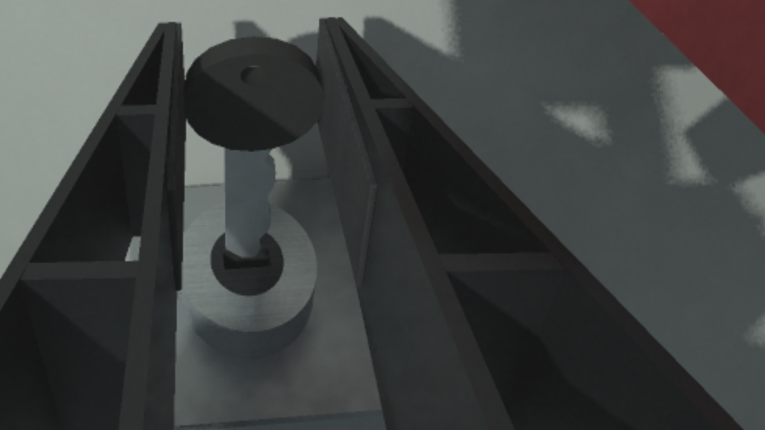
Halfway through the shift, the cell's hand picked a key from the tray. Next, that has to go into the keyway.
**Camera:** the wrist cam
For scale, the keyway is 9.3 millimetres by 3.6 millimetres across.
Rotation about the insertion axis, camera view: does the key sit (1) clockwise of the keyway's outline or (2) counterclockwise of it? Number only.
1
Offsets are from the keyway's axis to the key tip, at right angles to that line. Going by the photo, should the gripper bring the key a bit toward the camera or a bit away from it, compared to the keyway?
A bit away from the camera, 0.8 mm.
